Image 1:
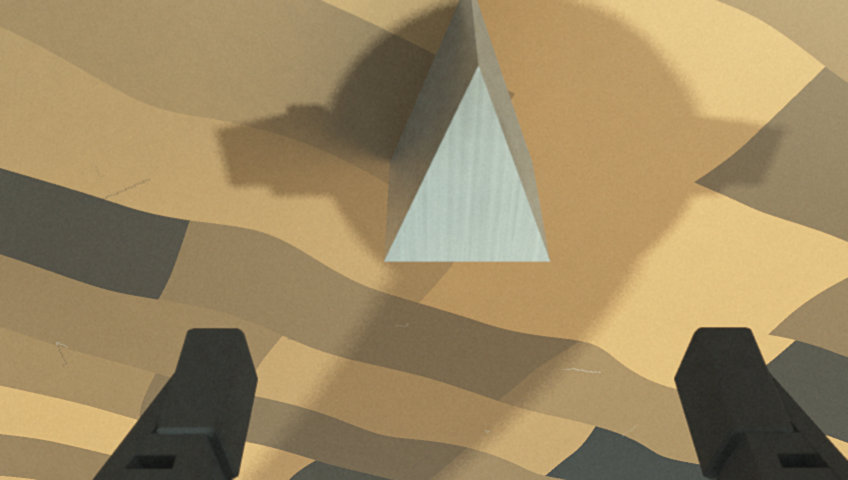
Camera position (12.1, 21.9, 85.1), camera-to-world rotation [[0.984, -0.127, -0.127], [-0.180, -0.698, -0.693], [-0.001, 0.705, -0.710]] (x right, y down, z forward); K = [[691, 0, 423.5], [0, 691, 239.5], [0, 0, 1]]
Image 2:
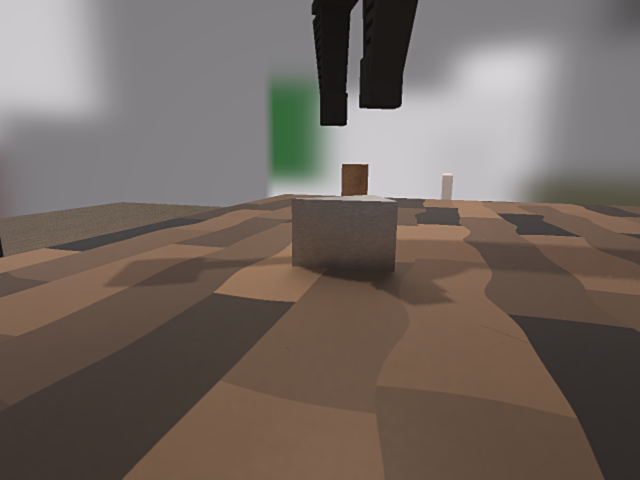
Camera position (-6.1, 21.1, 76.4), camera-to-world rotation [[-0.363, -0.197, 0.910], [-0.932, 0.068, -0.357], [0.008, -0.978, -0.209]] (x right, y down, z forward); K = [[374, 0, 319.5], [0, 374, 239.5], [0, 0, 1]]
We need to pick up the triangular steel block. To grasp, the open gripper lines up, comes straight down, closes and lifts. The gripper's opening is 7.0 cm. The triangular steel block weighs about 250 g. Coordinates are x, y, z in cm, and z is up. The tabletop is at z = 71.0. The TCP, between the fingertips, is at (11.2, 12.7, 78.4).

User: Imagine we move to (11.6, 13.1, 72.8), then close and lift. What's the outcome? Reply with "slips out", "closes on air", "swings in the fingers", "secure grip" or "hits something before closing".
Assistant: secure grip
